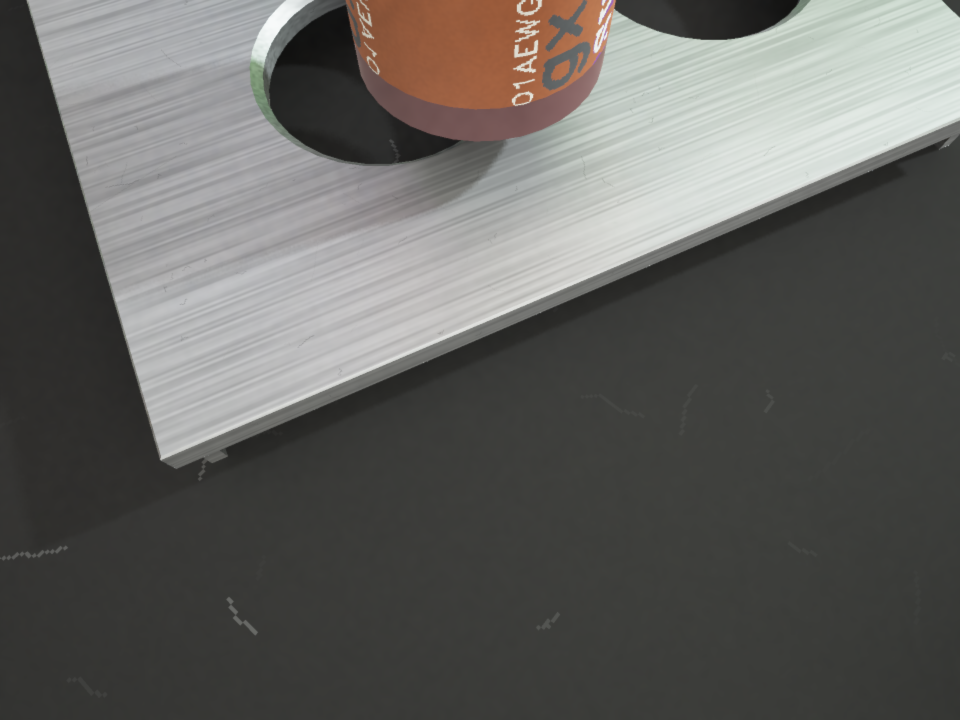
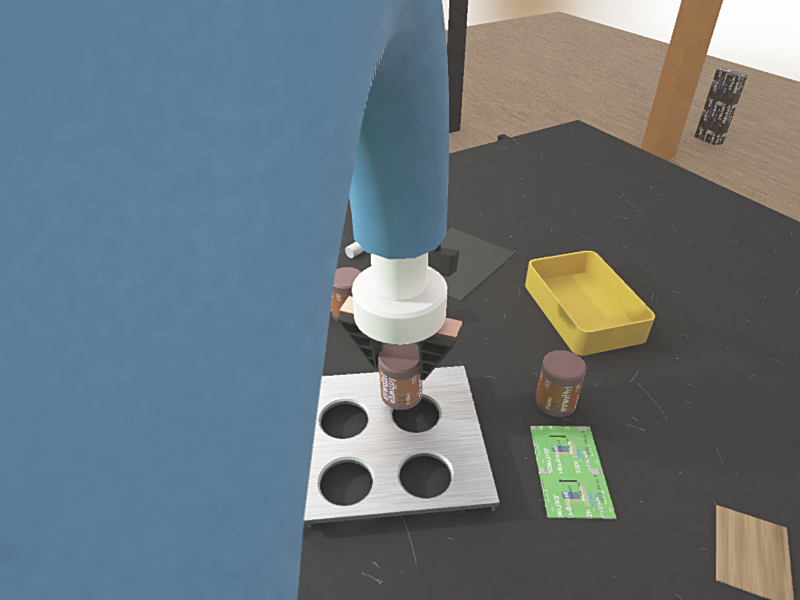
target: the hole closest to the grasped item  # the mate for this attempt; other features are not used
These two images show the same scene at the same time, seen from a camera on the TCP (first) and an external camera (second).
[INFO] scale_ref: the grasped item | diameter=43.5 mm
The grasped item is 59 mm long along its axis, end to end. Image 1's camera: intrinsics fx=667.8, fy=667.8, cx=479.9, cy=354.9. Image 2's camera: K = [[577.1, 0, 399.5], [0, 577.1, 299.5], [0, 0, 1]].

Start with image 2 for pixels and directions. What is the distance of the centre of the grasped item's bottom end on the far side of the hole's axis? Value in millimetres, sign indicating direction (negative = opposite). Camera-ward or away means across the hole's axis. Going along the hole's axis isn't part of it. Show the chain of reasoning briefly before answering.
Image 2: leading end at (401, 394), hole at (415, 412)
Image 1: leading end at (480, 57), hole at (383, 57)
Let g be the gap along the axis, d the offset away from image 2's camera, and s the offset to the right in image 2
s ≈ -15.0 mm
In image 2 it looks 18.3 mm out along the axis: 0.65 g + 0.76 d + 0.01 s = 18.3
In image 1 it looks -2.1 mm out along the axis: 0.73 g - 0.67 d - 0.1 s = -2.1
Solving: g = 9.7 mm, d = 16.0 mm
So: +16.0

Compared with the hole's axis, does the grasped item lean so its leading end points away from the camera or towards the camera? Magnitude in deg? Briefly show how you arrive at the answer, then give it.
Leading end at (401, 394)
50 mm back along its center line: (400, 361)
If it were straight, that would be at (401, 359)
The difference has a component of 1.8 px towards the camera
At about 0.72 px/mm, that's 1.8 / 0.72 = 2.5 mm
Its top leans asin(2.5 / 50) = 3° that way, so its leading end points away from the camera
So: Away, 3°

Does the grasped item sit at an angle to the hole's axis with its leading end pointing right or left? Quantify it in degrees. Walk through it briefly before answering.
Leading end at (401, 394)
50 mm back along its center line: (400, 361)
If it were straight, that would be at (401, 359)
The difference has a component of 0.9 px left
At about 1.02 px/mm, that's 0.9 / 1.02 = 0.9 mm
Its top leans asin(0.9 / 50) = 1° that way, so its leading end points right
So: Right, 1°
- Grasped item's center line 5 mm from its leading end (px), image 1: (480, 33)
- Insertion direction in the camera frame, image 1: [0.00, 0.38, 0.92]
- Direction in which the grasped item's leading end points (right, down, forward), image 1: [0.00, 0.43, 0.90]
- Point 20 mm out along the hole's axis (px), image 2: (416, 399)
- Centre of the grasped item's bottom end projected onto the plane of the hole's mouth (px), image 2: (401, 400)
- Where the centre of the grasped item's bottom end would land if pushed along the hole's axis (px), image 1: (480, 97)

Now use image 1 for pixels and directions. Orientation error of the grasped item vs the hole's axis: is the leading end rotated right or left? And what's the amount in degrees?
0°
